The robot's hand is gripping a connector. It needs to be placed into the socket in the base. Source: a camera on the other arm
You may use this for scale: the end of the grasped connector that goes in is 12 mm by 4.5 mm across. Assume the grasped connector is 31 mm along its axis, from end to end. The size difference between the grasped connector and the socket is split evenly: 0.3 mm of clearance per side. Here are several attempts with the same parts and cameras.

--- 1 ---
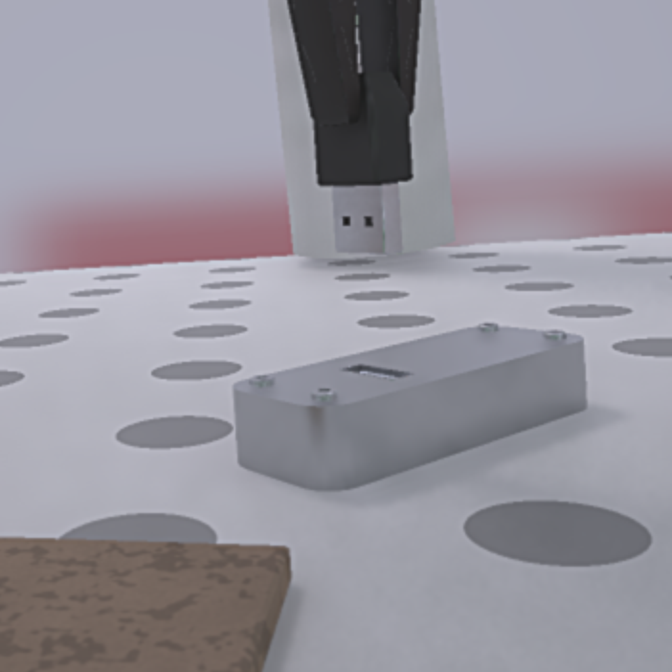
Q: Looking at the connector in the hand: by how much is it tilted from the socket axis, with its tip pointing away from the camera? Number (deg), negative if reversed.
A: 0

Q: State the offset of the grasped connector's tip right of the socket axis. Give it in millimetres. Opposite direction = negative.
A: 0

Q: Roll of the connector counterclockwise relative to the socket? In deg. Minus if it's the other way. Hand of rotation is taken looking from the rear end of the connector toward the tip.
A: 0

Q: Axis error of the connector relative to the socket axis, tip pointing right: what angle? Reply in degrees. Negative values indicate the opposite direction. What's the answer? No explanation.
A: 0

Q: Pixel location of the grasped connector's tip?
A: [368, 252]

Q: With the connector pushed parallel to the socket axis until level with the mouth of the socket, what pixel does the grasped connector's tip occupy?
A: [376, 371]

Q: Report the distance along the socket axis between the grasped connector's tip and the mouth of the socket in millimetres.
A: 21 mm

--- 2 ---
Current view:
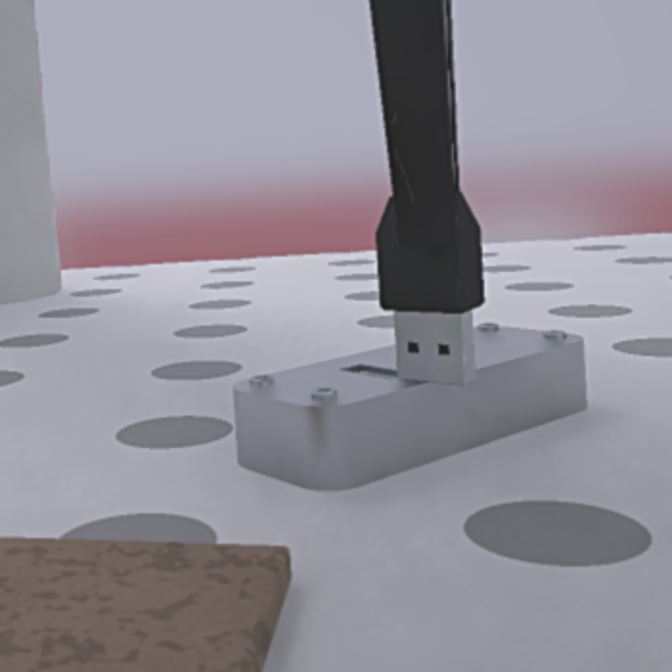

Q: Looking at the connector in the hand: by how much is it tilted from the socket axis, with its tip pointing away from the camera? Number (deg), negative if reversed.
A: 0

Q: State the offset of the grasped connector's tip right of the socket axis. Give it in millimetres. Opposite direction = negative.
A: 10

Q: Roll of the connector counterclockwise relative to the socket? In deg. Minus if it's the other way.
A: 16

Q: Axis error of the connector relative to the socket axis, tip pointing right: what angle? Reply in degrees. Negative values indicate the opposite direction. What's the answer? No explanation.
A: 0

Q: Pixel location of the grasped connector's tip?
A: [436, 380]

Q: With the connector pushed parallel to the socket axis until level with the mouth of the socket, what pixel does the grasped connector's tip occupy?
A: [436, 381]

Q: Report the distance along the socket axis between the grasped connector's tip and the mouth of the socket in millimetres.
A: 0 mm

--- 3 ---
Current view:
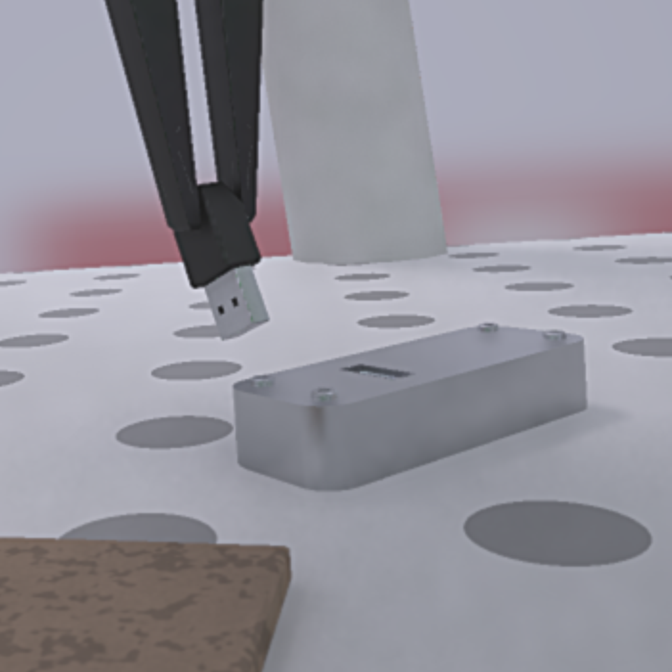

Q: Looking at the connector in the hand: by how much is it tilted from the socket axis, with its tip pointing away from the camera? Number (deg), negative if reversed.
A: -16

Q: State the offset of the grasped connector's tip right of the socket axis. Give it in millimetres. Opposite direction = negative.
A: -24

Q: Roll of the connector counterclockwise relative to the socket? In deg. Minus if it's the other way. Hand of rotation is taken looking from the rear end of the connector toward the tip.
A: 0

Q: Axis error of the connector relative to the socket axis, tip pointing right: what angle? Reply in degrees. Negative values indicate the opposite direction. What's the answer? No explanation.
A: 16

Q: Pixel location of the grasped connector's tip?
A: [245, 330]

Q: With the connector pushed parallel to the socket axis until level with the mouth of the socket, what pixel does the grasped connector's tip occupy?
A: [247, 351]

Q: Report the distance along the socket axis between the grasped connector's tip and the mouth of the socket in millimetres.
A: 4 mm
